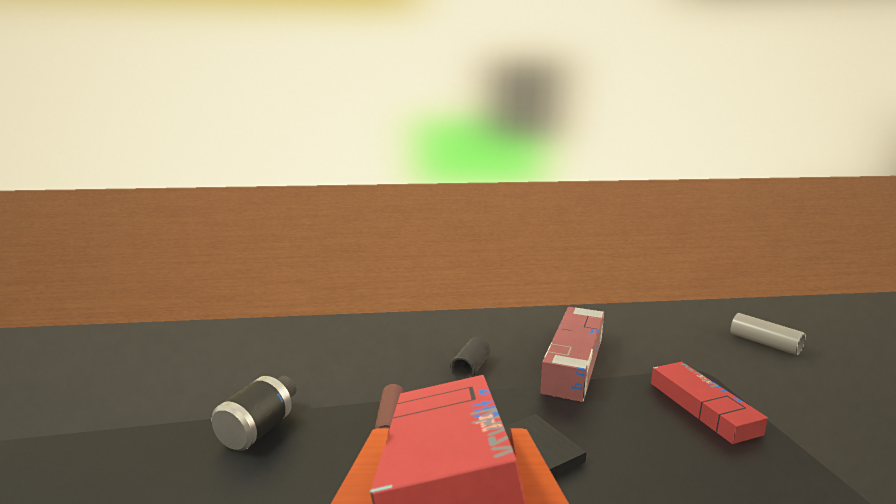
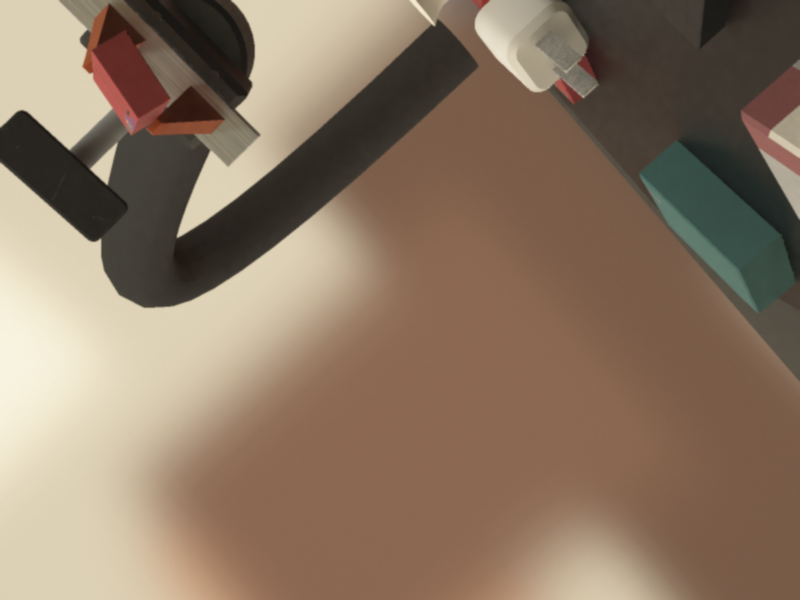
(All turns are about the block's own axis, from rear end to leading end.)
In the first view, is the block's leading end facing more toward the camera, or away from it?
away

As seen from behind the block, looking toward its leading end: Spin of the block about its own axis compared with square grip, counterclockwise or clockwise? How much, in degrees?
counterclockwise, 13°

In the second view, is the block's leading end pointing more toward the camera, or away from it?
toward
